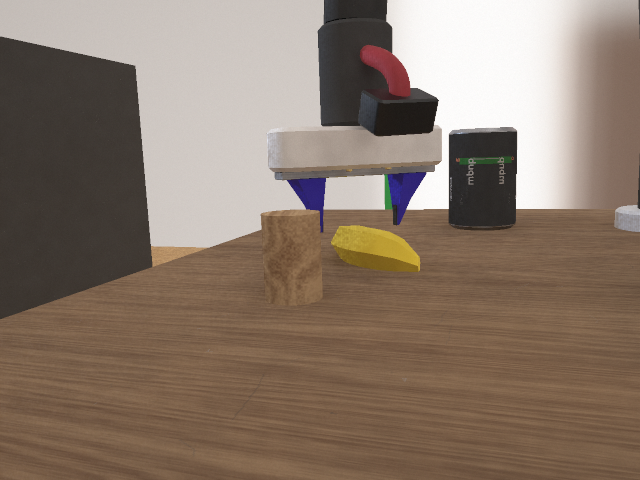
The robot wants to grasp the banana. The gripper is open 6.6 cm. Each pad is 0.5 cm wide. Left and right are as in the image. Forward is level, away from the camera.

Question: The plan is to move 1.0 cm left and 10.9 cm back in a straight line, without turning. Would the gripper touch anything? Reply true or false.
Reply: true
